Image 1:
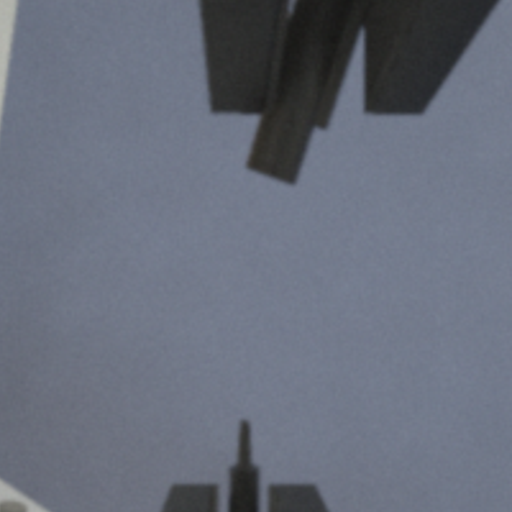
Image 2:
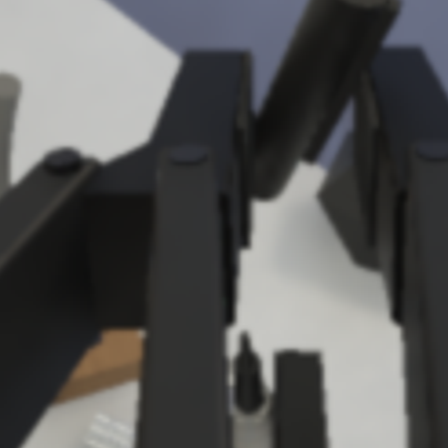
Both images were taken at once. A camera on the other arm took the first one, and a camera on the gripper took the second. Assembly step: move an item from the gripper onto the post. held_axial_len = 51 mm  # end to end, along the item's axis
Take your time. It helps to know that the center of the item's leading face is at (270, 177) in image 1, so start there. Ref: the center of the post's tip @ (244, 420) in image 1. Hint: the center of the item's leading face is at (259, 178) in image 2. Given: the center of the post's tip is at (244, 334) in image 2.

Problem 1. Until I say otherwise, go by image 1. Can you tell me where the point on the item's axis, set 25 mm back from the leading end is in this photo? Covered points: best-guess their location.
(318, 23)
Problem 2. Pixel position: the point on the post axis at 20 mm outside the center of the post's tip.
(245, 322)
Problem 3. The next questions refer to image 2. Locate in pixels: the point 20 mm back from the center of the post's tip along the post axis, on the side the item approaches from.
(240, 276)
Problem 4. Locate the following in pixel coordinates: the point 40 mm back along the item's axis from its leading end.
(331, 31)
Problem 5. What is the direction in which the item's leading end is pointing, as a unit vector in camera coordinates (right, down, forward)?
[-0.28, 0.59, 0.76]
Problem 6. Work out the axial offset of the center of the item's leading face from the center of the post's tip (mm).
46.5 mm
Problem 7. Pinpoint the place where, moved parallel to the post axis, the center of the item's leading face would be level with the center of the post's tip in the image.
(266, 329)
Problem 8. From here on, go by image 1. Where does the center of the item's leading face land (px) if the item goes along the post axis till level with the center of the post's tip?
(265, 418)
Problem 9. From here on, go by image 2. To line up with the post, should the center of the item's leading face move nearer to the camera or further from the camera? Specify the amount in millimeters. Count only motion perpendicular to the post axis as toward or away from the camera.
nearer, 1.1 mm
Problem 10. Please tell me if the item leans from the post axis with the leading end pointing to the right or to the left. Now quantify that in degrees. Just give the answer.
left, 16.9°
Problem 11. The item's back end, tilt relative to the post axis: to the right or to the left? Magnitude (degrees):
right, 16.9°
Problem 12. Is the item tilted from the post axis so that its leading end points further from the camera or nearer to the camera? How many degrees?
further, 10.1°
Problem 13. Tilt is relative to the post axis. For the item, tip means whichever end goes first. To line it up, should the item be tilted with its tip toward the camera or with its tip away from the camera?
Tilt it 10.1° with its tip toward the camera.
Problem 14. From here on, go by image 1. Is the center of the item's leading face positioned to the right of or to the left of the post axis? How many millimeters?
right, 4.4 mm
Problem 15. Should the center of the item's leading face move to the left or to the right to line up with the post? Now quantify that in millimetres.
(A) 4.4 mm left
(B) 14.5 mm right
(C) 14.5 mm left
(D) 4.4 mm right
A
